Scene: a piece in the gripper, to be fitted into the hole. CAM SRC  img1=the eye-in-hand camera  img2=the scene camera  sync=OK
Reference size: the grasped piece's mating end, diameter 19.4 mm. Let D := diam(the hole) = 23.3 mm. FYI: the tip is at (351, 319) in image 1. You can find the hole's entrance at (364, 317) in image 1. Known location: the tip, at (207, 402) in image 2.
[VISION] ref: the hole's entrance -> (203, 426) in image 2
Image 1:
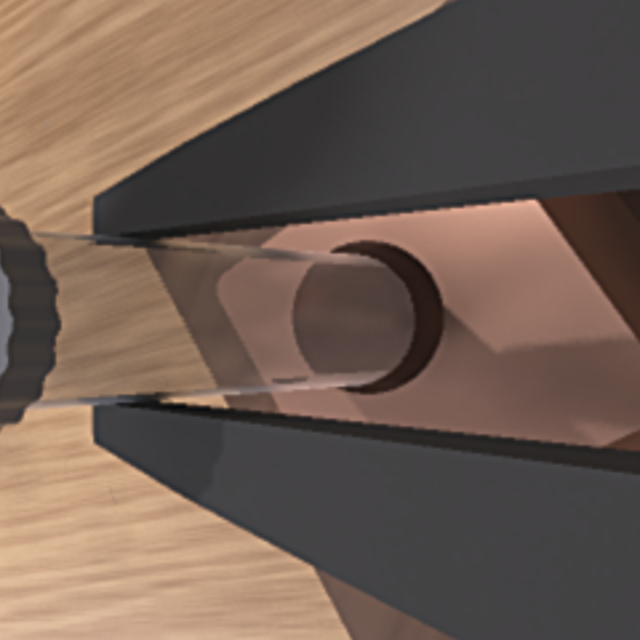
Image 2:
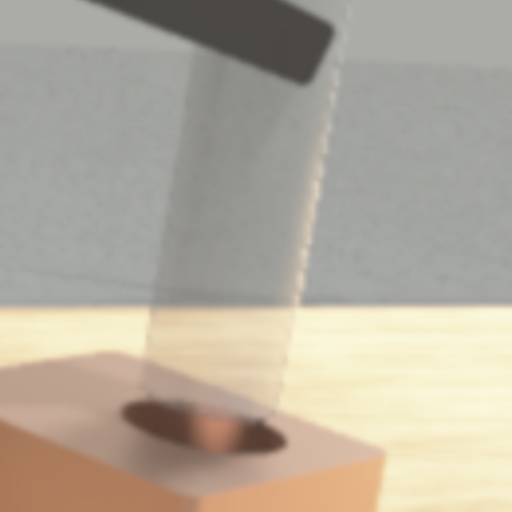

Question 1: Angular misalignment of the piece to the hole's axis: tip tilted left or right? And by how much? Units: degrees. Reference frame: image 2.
0.0 deg
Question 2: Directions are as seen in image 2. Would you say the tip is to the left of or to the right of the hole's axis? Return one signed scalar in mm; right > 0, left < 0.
0.0
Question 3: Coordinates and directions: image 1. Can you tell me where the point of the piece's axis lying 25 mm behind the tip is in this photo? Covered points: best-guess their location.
(258, 319)
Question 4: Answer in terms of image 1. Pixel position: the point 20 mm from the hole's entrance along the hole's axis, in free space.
(293, 317)
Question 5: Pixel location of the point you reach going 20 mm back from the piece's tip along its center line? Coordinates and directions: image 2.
(231, 263)
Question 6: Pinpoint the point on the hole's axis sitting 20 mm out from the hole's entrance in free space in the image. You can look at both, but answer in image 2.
(226, 288)
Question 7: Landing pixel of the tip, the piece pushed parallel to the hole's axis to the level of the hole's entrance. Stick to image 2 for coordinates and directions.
(203, 425)
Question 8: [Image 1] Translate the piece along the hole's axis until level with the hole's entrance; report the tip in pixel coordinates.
(362, 319)
